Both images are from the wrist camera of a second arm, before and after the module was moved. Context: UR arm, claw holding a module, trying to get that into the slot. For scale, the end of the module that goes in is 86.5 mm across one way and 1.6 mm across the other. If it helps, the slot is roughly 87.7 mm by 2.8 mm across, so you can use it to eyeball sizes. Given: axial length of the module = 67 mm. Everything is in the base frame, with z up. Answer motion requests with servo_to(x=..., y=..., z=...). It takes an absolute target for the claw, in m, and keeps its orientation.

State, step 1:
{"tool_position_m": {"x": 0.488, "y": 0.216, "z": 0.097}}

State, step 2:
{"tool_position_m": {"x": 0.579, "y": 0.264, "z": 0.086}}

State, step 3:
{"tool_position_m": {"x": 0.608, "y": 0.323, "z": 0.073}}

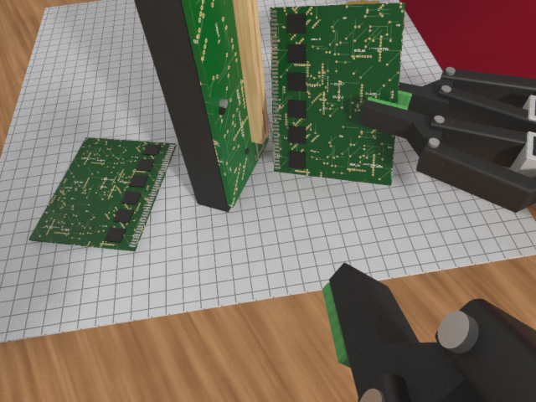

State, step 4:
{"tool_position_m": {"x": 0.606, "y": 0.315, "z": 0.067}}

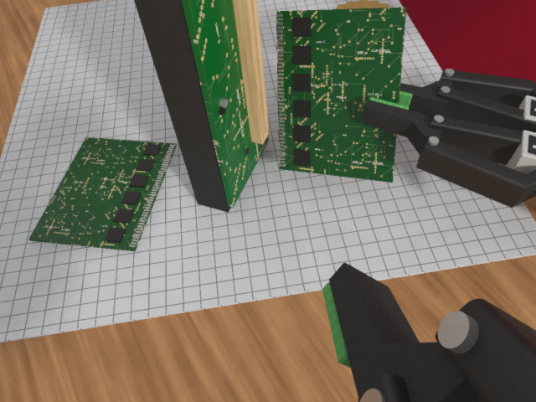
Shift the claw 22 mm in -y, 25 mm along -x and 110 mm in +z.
servo_to(x=0.581, y=0.293, z=0.177)
